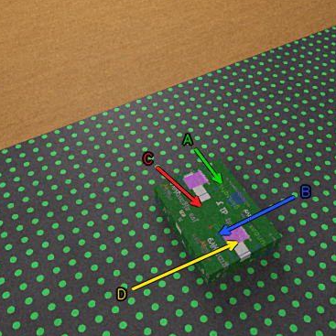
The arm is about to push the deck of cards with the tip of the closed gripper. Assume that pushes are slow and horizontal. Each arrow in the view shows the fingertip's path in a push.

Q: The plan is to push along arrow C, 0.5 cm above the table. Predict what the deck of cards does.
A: It slides along with almost no turn.
